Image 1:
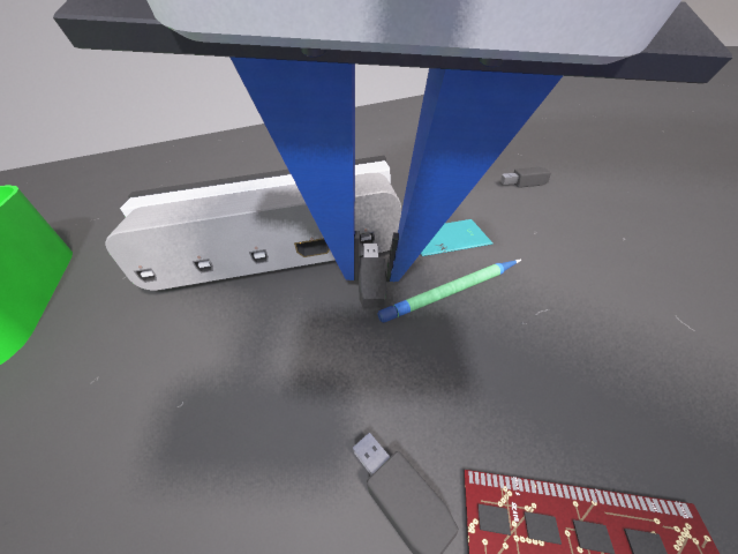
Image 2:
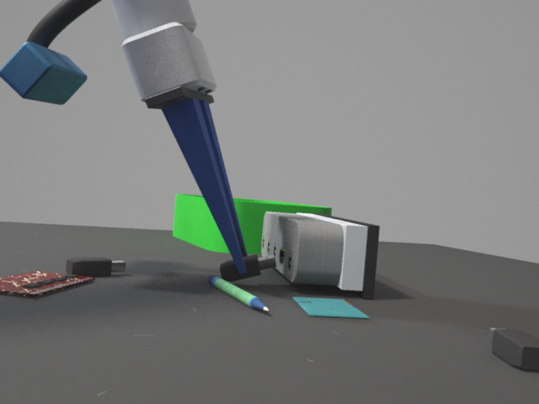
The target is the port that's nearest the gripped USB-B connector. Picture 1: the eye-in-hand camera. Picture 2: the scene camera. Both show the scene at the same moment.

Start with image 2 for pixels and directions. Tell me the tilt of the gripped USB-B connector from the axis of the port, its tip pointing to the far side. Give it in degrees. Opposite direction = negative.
-11

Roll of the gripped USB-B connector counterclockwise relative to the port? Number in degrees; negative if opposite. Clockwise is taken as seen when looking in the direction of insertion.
-8

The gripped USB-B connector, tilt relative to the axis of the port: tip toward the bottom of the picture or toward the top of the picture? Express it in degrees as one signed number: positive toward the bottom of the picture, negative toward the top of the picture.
-16

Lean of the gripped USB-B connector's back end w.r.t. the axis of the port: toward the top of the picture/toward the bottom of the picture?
down
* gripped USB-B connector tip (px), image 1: (370, 247)
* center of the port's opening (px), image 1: (366, 239)
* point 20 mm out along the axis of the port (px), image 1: (372, 256)
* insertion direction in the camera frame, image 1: [-0.17, -0.62, 0.77]
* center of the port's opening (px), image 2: (289, 262)
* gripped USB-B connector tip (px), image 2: (275, 260)
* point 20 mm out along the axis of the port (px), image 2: (262, 261)
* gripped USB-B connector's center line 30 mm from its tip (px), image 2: (234, 269)
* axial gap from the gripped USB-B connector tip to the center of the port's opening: 11 mm
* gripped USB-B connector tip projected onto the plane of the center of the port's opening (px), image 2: (290, 261)
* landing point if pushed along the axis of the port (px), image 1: (367, 238)

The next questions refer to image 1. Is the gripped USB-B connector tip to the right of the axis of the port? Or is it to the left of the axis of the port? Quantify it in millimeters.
0 mm

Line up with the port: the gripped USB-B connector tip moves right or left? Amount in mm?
0 mm
